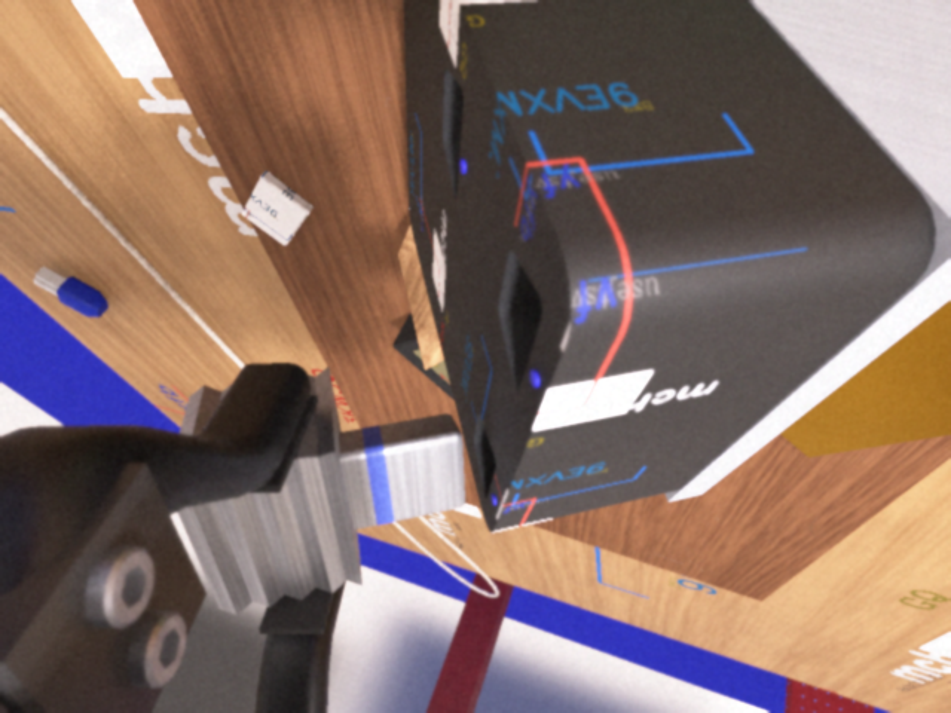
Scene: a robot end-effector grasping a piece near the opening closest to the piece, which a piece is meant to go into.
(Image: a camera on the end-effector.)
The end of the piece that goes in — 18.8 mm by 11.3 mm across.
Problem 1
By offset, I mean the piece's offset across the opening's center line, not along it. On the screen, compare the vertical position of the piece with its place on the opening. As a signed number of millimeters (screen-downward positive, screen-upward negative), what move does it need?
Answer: +1 mm
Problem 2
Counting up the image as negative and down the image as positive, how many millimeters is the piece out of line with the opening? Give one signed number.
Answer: -1 mm
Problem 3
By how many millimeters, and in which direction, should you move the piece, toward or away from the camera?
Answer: 4 mm toward the camera
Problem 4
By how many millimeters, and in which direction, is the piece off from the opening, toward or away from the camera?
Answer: 4 mm away from the camera
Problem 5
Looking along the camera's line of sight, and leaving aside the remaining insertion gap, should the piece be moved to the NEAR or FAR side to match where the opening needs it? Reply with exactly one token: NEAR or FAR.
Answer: NEAR
